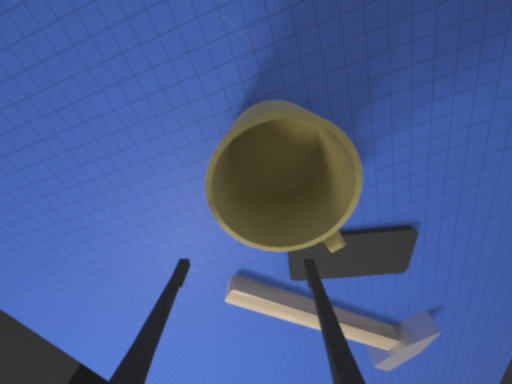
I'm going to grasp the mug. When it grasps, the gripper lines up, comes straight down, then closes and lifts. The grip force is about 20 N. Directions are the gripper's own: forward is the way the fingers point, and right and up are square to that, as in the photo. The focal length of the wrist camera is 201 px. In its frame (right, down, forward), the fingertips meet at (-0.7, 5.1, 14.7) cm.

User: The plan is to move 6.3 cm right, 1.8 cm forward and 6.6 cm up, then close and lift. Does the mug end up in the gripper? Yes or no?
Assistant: Yes
